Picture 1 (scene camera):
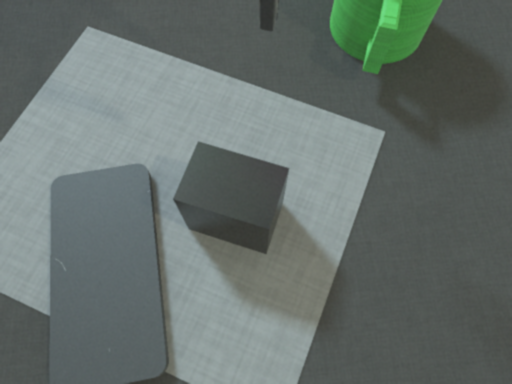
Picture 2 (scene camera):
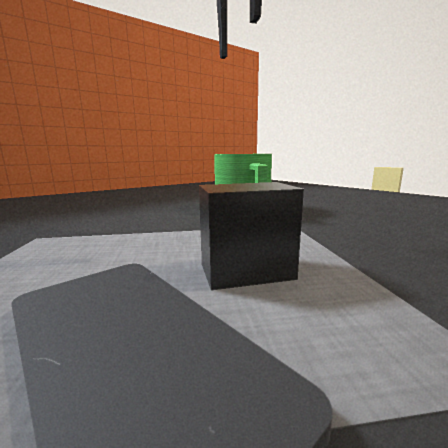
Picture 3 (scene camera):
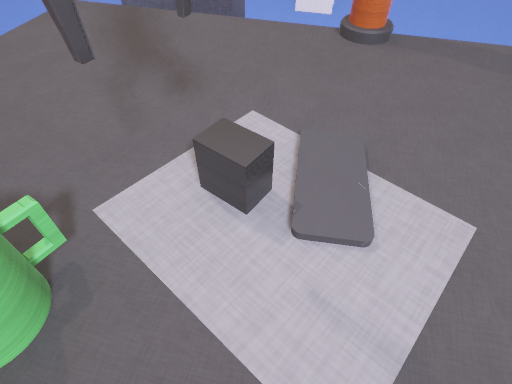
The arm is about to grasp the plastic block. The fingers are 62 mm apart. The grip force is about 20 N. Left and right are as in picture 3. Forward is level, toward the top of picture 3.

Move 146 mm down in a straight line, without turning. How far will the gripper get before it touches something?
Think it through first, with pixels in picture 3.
Path of the gripper's tip: (141, 35) to (184, 209)
Height above the table: 163 mm to 16 mm
After 104 mm, a finger hits the plastic block at (208, 147).
Answer: About 104 mm
